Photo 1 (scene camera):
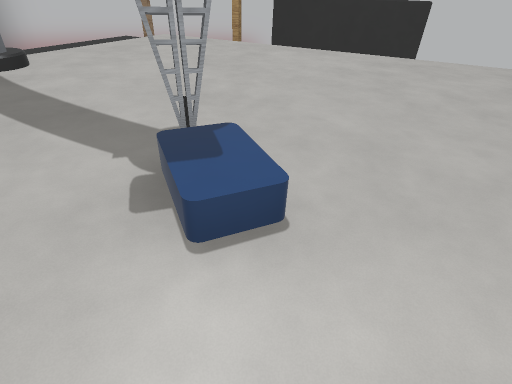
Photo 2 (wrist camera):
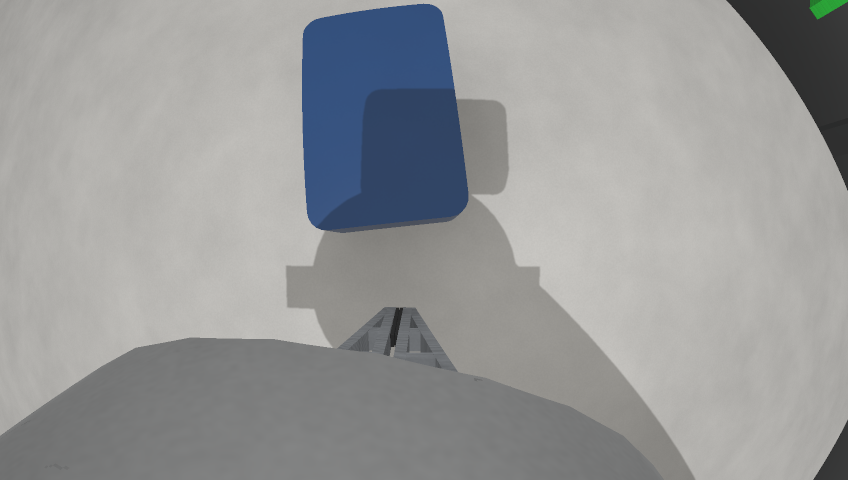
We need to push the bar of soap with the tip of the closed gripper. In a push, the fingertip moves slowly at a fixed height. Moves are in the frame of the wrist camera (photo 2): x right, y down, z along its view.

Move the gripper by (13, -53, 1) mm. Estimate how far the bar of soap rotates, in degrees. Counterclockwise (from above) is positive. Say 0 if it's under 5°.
10

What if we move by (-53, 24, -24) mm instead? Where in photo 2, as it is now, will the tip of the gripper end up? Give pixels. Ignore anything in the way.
(254, 382)

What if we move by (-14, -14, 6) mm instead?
(365, 275)
